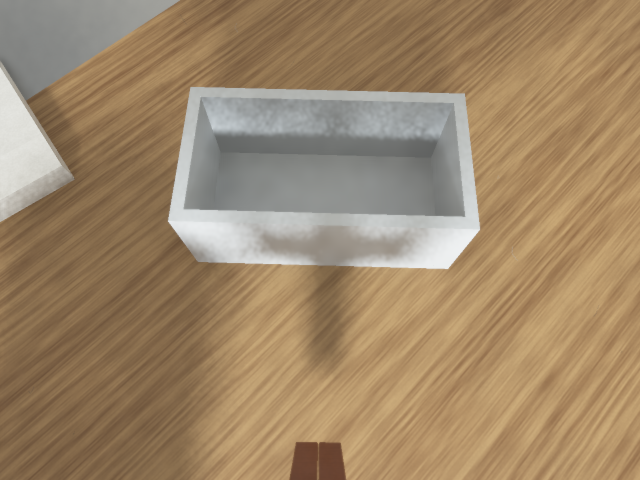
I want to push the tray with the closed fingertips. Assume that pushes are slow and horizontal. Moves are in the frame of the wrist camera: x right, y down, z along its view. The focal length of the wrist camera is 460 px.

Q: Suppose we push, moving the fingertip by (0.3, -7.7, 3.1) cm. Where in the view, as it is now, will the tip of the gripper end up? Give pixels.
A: (328, 194)

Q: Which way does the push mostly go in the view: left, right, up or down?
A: up

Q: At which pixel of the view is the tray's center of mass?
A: (324, 186)

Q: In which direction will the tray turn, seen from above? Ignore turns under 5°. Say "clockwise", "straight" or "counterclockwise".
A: straight
